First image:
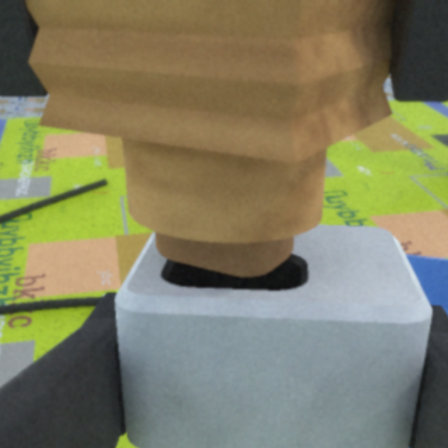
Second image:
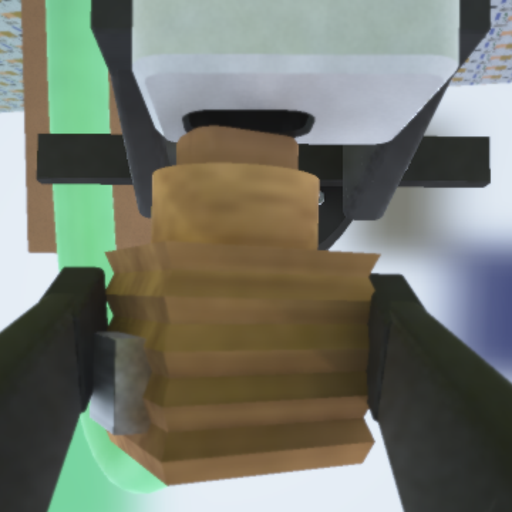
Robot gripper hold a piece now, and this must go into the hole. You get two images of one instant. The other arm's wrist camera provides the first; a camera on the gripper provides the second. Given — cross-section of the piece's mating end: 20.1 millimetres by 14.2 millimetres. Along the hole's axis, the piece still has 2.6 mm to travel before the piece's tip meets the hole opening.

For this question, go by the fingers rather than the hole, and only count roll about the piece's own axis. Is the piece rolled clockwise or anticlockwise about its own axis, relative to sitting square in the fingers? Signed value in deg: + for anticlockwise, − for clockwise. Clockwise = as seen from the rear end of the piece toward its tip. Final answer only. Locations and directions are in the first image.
-27
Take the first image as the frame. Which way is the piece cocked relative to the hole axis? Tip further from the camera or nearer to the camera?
Further
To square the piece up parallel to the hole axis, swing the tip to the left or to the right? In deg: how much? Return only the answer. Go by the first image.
Left, 1°
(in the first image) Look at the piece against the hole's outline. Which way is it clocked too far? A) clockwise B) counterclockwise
A
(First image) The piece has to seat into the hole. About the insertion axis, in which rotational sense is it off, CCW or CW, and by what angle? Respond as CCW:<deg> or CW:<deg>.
CW:27
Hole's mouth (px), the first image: (235, 268)
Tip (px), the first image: (224, 252)
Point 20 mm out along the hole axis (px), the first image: (237, 137)
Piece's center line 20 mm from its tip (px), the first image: (223, 118)
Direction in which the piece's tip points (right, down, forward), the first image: [0.00, 0.87, 0.50]
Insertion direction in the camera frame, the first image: [-0.01, 0.88, 0.47]
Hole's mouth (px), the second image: (247, 125)
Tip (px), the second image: (237, 139)
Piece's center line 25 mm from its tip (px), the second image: (234, 281)
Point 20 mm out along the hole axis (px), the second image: (246, 238)
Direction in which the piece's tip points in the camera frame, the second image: [0.02, -1.00, -0.03]
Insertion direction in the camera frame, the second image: [0.01, -1.00, 0.01]
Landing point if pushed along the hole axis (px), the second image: (237, 125)
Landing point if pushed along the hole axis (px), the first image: (224, 267)
